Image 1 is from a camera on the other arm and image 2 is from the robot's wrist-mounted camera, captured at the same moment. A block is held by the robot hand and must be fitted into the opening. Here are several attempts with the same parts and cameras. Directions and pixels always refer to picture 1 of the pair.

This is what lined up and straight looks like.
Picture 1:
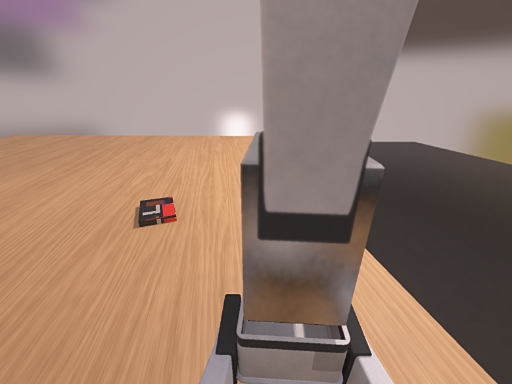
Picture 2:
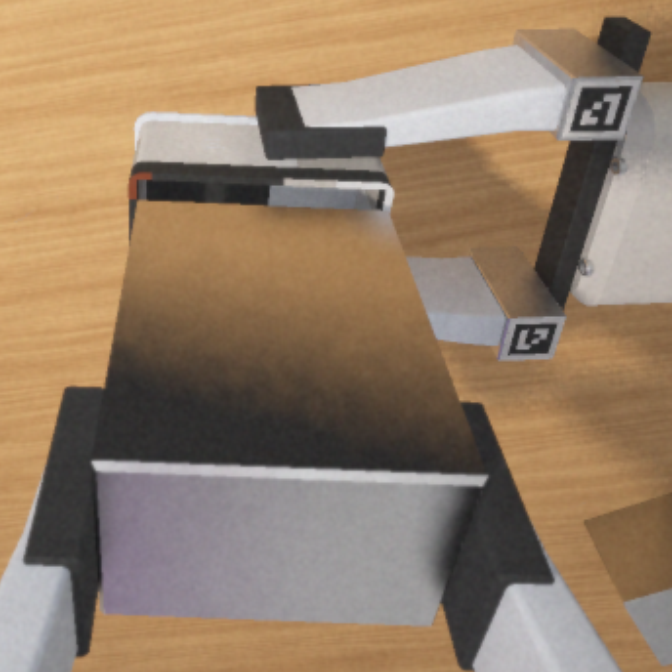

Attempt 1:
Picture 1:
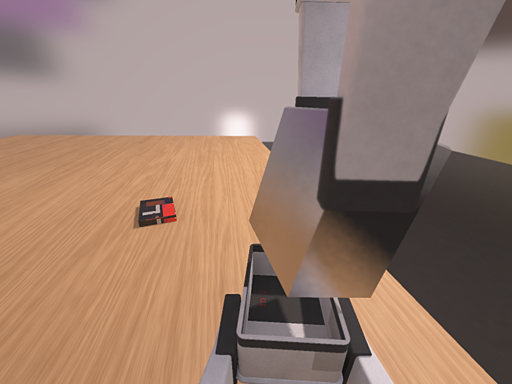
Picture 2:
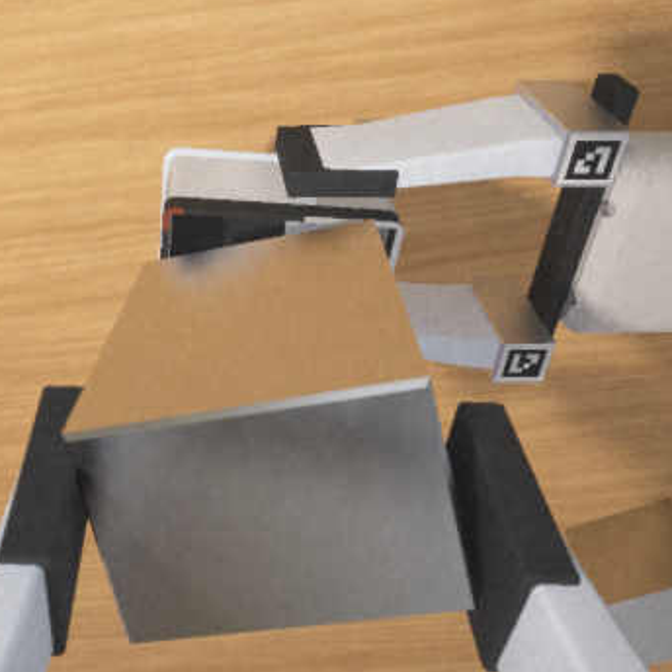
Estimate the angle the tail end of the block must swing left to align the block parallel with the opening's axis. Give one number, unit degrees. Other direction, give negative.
14
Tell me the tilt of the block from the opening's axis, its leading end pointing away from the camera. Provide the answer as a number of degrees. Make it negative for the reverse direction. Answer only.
-9
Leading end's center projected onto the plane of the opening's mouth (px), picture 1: [296, 279]
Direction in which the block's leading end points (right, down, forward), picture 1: [-0.29, 0.91, 0.29]

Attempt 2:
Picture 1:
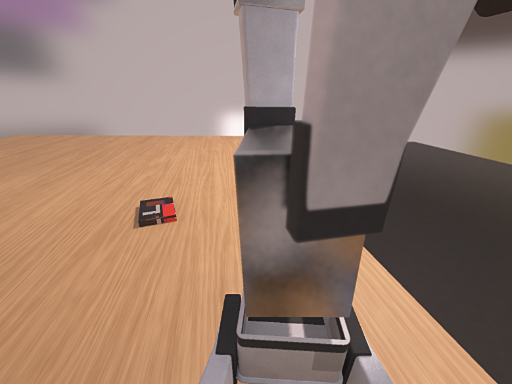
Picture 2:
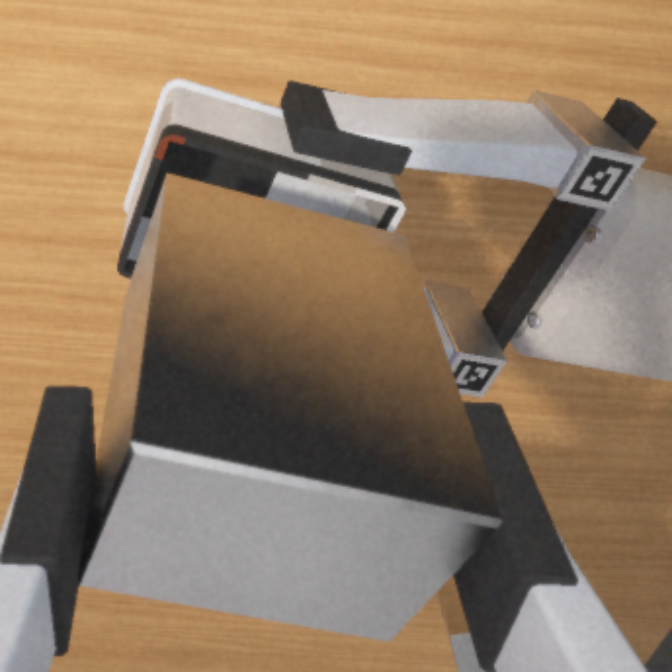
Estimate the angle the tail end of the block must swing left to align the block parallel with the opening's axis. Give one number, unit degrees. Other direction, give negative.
-2
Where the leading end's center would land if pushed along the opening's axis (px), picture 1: [289, 281]
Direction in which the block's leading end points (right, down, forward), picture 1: [0.02, 0.91, 0.40]

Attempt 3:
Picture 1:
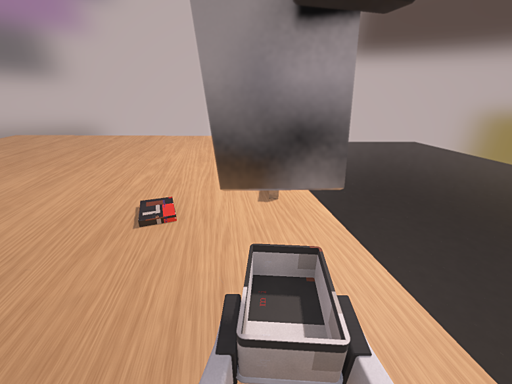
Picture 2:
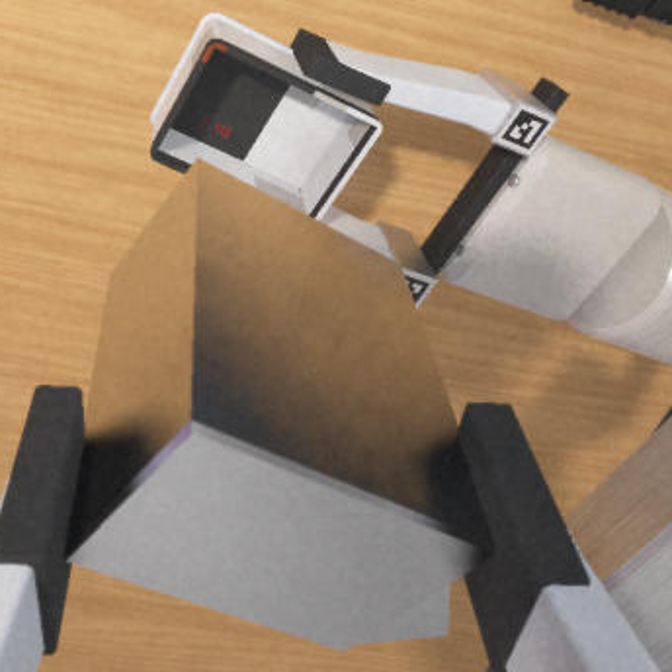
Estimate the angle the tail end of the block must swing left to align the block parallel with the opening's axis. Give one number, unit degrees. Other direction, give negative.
-5
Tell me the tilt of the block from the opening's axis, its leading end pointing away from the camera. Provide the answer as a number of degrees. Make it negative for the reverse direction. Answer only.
2
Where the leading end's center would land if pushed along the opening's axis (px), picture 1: [277, 272]
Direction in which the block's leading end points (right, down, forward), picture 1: [0.07, 0.90, 0.42]
